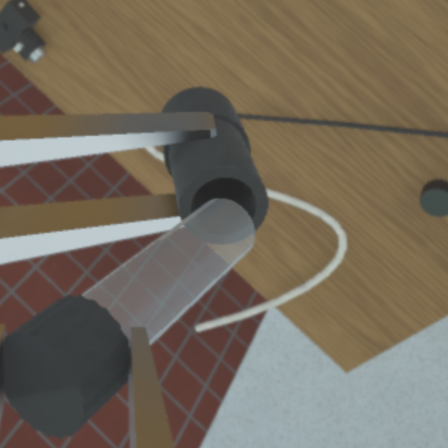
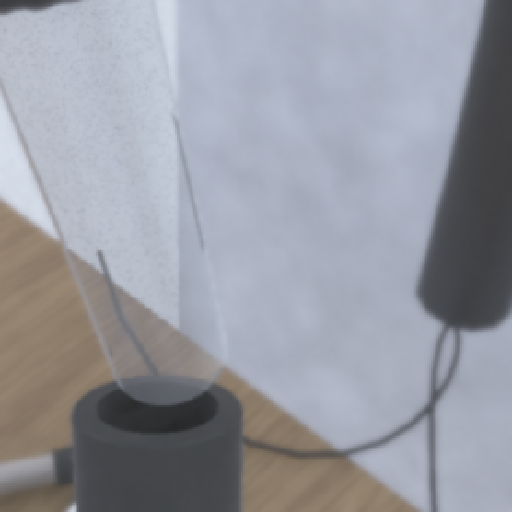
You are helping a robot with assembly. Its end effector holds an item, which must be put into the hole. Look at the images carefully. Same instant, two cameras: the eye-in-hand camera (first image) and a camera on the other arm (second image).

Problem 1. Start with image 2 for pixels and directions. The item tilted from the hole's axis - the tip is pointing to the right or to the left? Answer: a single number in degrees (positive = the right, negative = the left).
+10

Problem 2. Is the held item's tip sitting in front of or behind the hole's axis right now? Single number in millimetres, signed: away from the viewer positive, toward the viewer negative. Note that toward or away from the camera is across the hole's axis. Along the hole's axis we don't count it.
-0.3

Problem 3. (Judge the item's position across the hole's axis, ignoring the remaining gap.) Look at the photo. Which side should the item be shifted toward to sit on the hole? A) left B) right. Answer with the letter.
A

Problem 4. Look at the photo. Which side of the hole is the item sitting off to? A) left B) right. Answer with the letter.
B

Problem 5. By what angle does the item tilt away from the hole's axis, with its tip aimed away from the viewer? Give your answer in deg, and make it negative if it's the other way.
+33

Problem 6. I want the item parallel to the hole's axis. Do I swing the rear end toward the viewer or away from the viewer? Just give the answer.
Away
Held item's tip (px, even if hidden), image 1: (227, 226)
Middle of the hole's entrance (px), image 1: (223, 206)
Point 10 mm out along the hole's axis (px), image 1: (230, 226)
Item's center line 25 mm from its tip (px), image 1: (176, 269)
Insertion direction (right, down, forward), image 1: [0.01, -0.37, 0.93]
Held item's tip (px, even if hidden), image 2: (170, 358)
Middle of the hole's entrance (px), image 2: (157, 406)
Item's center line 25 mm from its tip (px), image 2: (130, 225)
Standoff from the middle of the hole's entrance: 6.7 mm
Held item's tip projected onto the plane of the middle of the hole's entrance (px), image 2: (171, 407)
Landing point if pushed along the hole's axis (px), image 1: (223, 212)

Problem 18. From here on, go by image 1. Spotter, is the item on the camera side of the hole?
No

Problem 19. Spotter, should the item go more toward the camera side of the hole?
Yes
